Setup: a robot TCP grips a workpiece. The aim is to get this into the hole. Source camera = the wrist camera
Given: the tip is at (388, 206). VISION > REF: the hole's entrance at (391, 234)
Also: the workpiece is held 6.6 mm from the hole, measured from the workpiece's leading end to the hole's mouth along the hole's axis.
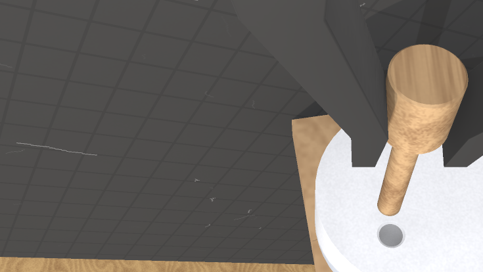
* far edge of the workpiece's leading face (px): (390, 198)
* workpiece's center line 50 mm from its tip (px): (418, 106)
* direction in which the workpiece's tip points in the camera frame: [0.00, 0.53, 0.85]
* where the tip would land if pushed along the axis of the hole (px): (386, 215)
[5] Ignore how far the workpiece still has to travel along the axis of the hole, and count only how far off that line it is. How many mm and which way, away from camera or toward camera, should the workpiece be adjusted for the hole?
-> 5.2 mm toward the camera.
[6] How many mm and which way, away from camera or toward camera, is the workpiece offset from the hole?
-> 5.2 mm away from the camera.
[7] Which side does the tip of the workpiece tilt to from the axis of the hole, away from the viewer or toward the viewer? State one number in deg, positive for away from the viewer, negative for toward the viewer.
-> -3
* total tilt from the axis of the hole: 3 degrees
